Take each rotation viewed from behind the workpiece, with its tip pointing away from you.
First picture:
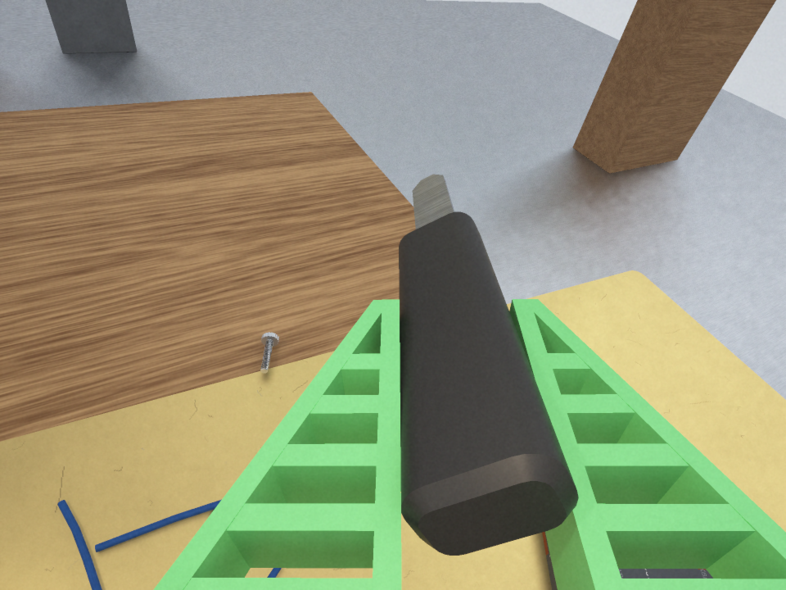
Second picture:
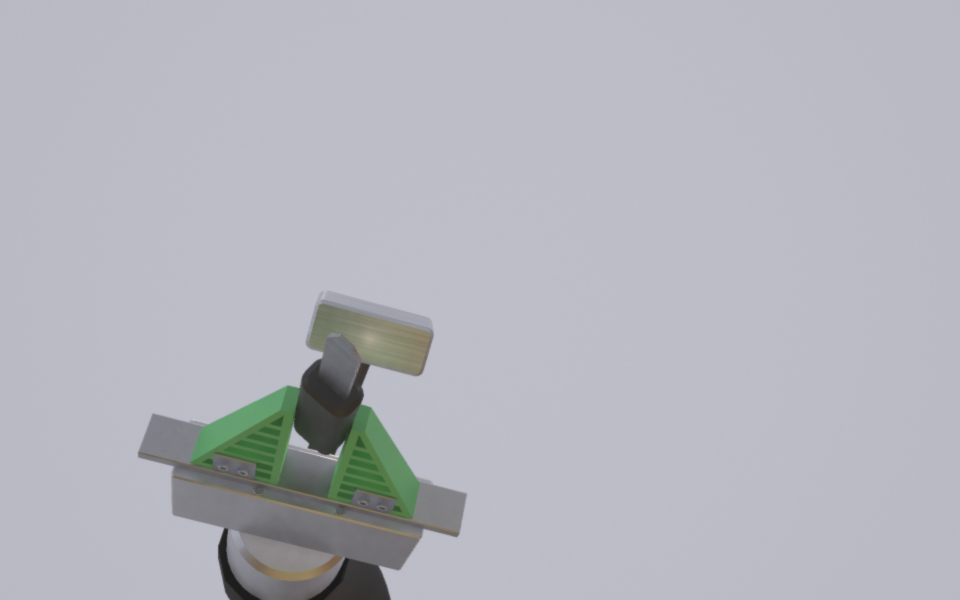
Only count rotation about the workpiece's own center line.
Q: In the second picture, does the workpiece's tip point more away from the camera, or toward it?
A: Toward
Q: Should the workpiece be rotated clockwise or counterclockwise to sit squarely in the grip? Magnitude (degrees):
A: Clockwise, 27.4 degrees
